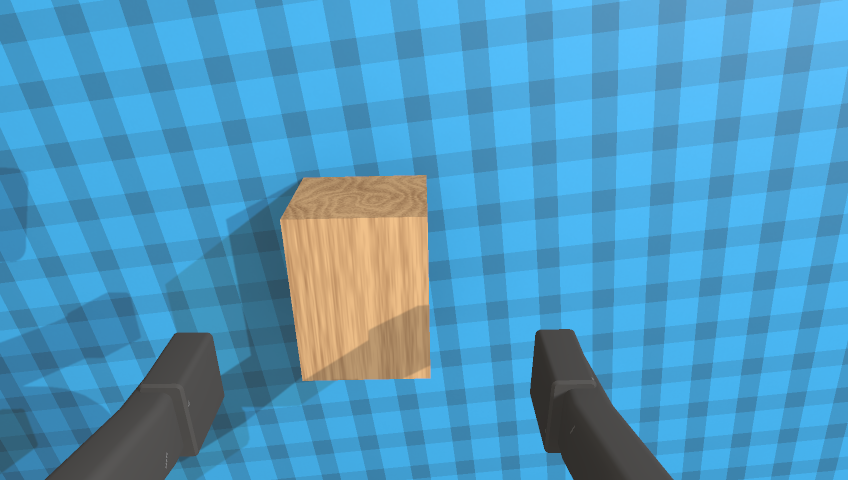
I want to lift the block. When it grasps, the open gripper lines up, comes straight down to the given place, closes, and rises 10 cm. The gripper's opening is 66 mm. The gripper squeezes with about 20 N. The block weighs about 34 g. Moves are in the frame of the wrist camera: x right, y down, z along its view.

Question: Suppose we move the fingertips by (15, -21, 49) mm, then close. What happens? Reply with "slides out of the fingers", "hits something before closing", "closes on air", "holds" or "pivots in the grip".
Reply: hits something before closing

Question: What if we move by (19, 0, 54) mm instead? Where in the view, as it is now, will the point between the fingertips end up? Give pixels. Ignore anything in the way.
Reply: (453, 325)

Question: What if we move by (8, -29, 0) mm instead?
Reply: (414, 226)

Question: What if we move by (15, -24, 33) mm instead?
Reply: (440, 249)

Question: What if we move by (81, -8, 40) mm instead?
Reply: (674, 305)
